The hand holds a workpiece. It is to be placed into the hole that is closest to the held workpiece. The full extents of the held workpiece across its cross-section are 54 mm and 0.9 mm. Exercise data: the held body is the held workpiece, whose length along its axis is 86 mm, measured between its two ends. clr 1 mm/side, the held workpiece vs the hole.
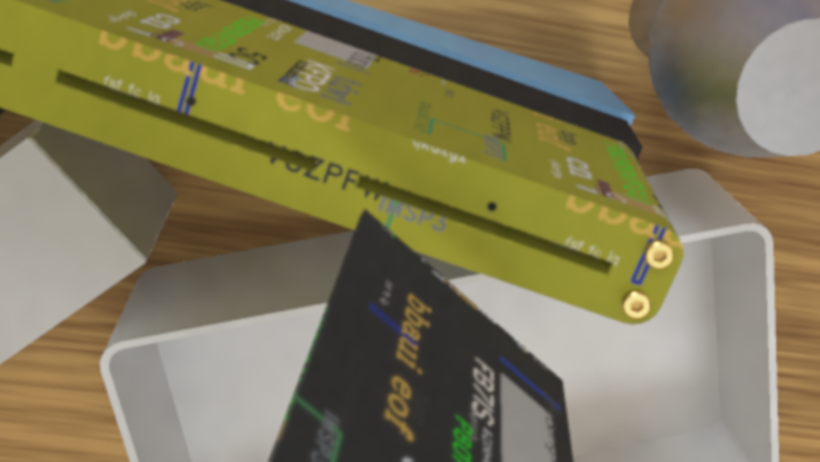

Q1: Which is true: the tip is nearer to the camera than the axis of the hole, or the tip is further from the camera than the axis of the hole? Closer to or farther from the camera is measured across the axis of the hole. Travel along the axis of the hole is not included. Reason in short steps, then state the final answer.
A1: Tip at [464, 296], hole at [484, 225]
Gap along the axis ≈ 11.2 mm
Pushed straight in, it lands at [465, 271]
Its miss has a component of 46.7 px further from the camera
Scale that way ≈ 4.4 px/mm
Offset = 46.7 / 4.4 = 10.6 mm
Answer: further

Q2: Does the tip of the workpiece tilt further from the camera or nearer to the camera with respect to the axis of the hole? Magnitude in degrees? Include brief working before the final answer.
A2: Tip at [464, 296]
30 mm back along its center line: [458, 389]
If it were straight, that would be at [460, 385]
The difference has a component of 4.6 px further from the camera
At about 5.4 px/mm, that's 4.6 / 5.4 = 0.9 mm
Its rear end leans asin(0.9 / 30) = 2° that way, so its tip points nearer to the camera
Answer: nearer, 2°

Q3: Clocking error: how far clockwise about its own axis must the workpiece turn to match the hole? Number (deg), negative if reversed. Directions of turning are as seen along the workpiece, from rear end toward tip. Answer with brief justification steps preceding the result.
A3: Across its tip, its midline runs from [368, 213] to [556, 376]
Matched to the hole, that would run from [342, 254] to [585, 338]
So it's rolled about 24° clockwise
Answer: -24
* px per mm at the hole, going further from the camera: 4.5
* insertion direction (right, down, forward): [0.05, -0.24, 0.97]
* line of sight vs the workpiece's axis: 30°
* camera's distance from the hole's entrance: 17.6 cm
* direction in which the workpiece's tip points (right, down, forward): [0.06, -0.27, 0.96]
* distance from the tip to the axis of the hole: 11.2 mm
